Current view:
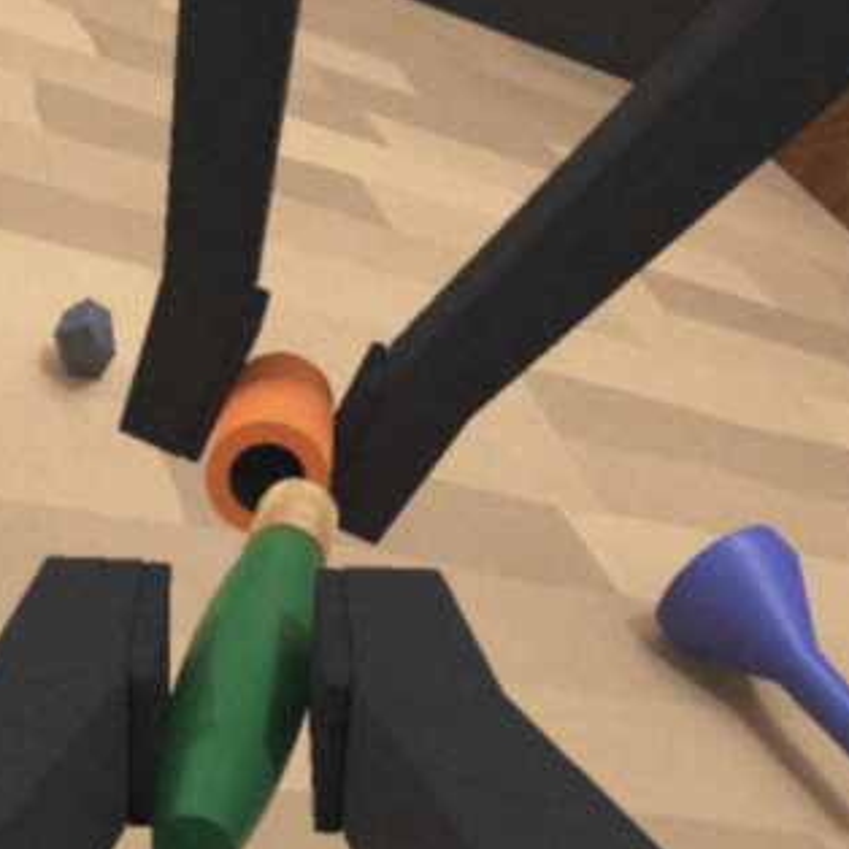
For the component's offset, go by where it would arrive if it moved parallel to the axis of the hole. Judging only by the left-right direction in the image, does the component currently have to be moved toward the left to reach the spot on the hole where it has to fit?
Yes
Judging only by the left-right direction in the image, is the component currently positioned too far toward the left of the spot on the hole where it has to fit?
No
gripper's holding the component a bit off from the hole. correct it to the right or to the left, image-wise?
to the left
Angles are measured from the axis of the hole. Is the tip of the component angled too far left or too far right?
Too far right
